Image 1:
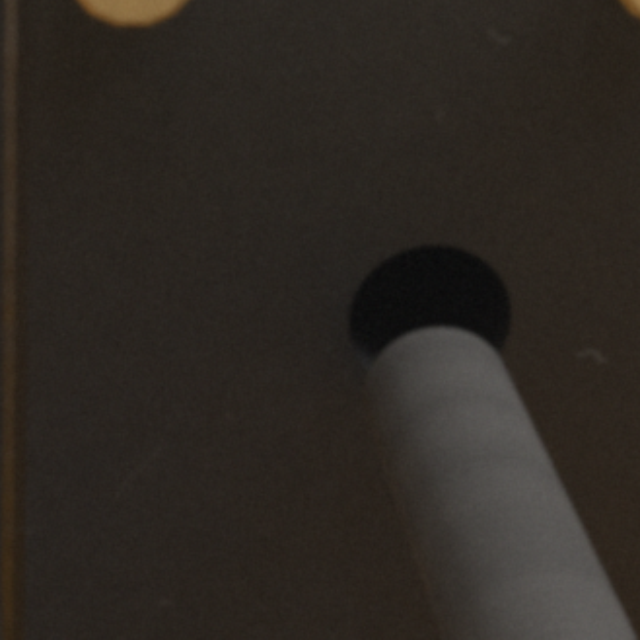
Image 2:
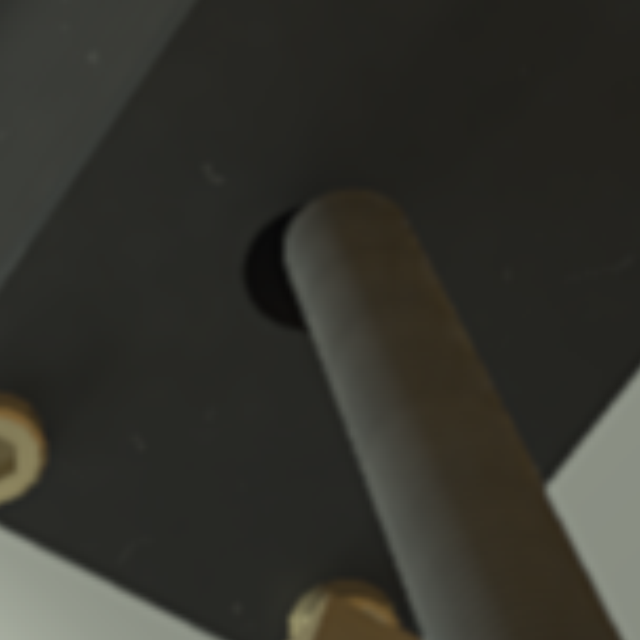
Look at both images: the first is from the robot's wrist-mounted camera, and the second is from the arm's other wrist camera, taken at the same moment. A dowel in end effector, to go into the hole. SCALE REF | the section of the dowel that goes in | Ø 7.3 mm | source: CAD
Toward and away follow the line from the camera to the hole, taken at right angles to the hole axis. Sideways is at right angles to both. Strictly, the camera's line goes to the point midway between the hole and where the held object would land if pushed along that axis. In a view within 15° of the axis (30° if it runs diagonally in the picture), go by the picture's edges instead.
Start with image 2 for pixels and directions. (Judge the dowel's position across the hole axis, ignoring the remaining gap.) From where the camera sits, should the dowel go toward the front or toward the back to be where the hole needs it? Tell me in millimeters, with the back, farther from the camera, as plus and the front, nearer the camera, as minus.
+2 mm
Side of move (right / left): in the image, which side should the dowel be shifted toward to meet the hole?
Left
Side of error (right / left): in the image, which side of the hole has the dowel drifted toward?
Right
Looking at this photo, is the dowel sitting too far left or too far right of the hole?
It's sitting too far right.
